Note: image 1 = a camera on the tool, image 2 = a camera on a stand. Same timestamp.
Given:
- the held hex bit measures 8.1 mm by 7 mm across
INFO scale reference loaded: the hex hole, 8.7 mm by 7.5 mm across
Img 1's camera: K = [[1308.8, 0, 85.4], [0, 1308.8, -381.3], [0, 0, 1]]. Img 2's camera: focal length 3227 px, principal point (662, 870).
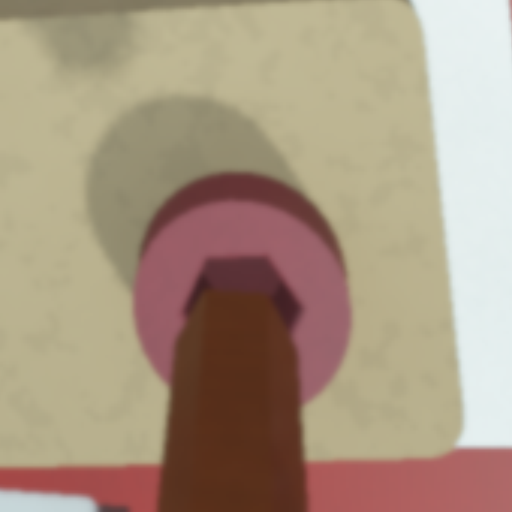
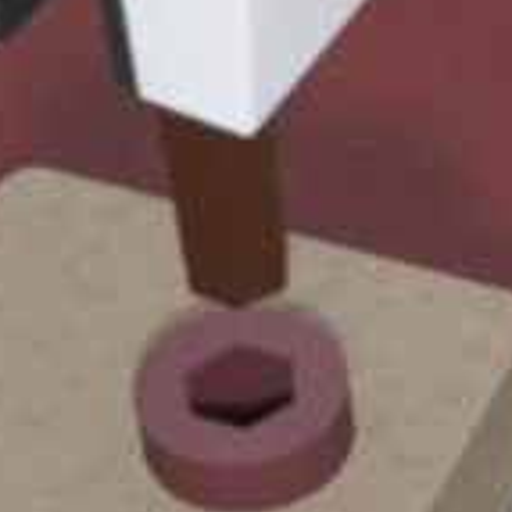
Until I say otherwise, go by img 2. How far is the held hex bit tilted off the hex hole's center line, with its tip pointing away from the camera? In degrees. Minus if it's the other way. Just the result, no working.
0.0
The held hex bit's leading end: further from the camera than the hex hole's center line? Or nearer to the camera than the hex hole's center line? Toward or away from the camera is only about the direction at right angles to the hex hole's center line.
Further
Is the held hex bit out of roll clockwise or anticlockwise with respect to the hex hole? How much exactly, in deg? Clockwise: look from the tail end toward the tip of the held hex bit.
Clockwise, 6.1 deg
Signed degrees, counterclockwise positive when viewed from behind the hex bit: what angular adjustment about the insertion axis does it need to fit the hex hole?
+6.1
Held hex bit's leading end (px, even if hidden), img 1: (236, 340)
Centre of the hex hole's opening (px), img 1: (241, 310)
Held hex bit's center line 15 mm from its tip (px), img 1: (233, 487)
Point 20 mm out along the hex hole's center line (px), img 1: (238, 488)
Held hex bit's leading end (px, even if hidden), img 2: (240, 275)
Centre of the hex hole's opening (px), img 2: (240, 384)
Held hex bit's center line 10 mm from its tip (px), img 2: (222, 169)
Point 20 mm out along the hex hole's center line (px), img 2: (204, 177)
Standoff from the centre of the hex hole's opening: 8.7 mm
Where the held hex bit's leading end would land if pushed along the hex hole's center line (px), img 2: (254, 361)
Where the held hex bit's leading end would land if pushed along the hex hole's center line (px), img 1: (237, 277)
